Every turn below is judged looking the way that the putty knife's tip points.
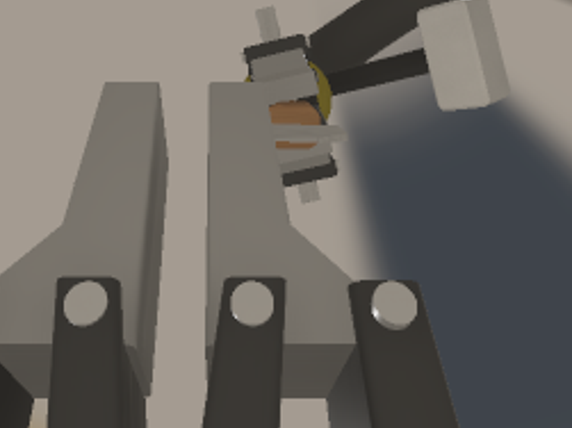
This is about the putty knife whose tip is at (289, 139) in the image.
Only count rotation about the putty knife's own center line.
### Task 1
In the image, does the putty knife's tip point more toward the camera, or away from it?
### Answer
toward
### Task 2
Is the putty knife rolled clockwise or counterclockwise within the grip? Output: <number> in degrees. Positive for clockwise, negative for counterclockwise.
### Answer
-13.8
